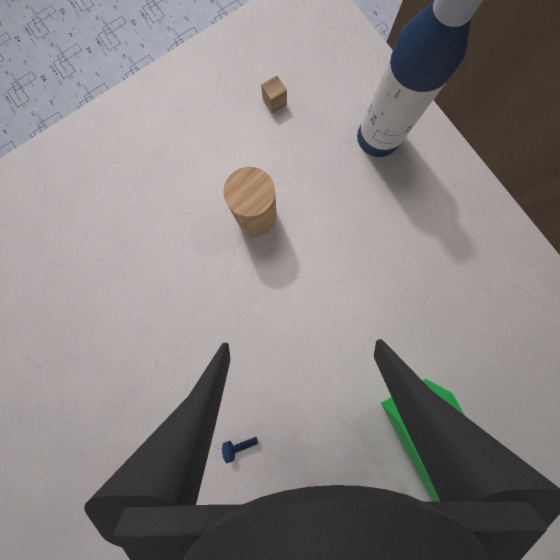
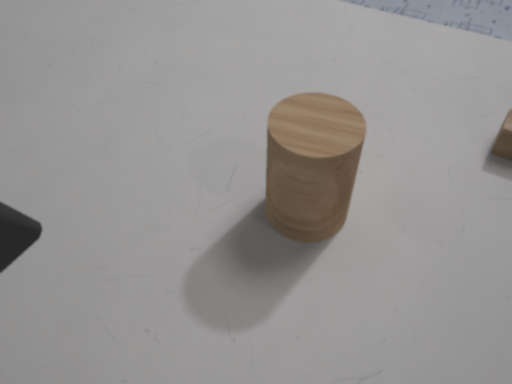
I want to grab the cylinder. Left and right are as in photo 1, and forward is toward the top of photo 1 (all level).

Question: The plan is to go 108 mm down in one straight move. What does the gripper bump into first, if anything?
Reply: Nothing
